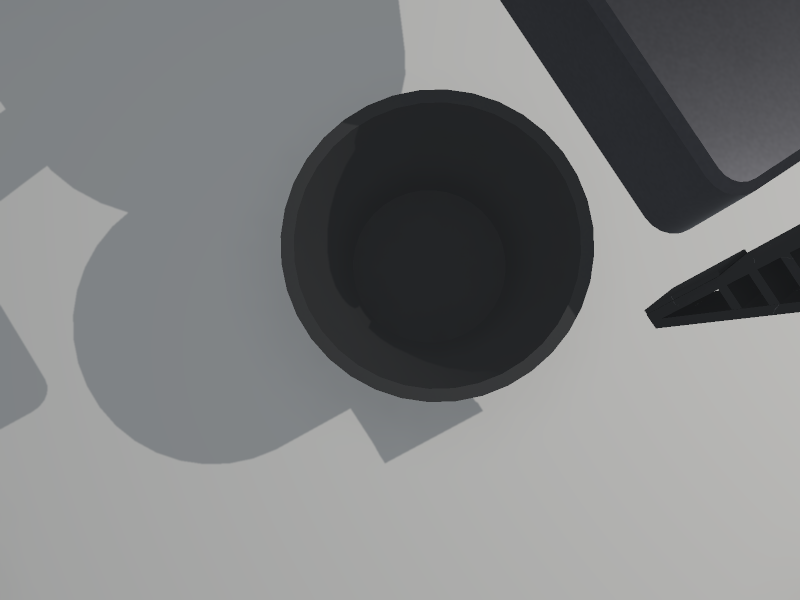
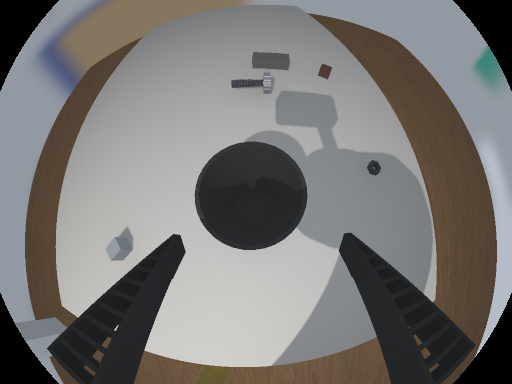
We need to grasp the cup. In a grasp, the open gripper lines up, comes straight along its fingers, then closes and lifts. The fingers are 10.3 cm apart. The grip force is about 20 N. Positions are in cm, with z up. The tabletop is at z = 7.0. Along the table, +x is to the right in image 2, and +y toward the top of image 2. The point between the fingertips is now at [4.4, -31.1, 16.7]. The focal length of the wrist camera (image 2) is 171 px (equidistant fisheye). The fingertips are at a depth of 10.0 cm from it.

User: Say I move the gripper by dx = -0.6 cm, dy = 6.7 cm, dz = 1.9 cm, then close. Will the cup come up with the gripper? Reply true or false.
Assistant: false

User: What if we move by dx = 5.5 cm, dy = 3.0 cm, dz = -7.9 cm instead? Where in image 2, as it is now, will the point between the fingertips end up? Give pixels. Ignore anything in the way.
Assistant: [310, 216]

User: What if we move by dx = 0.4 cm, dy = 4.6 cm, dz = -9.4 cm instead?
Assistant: [265, 206]

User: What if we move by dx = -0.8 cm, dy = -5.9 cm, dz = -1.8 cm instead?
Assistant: [251, 321]

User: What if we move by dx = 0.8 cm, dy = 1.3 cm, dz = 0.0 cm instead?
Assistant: [275, 225]
